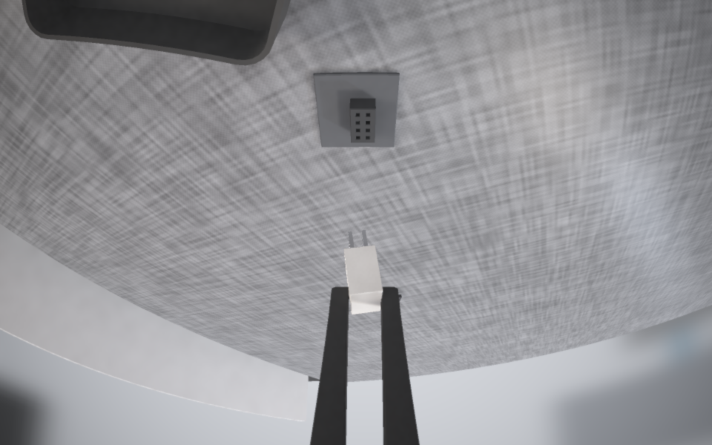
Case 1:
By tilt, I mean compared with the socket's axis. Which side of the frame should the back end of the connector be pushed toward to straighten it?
Left
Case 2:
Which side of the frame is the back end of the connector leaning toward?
Right
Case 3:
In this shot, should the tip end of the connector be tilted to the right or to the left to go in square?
It should be tilted to the right.
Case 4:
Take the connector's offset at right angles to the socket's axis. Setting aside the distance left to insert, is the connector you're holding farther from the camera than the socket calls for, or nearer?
Farther
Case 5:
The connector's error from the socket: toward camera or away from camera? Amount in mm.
Away from camera, 2 mm.
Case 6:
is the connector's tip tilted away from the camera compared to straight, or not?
no
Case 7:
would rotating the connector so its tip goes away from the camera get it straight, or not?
yes
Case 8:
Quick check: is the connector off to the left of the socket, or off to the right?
It's off to the left.
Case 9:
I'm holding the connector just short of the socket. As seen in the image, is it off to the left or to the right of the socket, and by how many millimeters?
To the left, 2 mm
